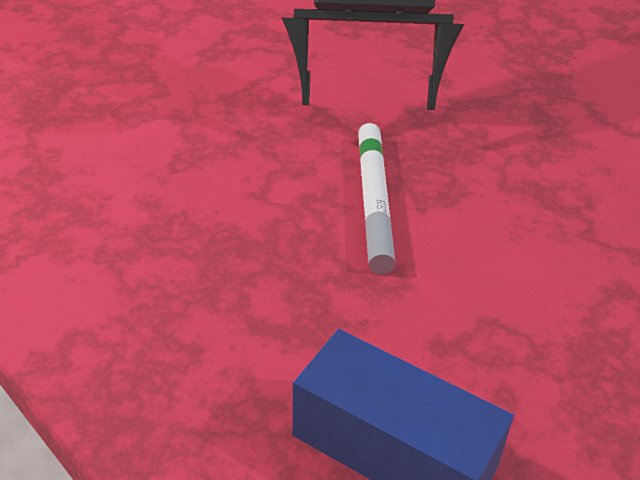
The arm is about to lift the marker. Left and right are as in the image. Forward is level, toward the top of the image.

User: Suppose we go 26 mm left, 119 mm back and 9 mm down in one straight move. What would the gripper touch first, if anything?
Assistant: Nothing
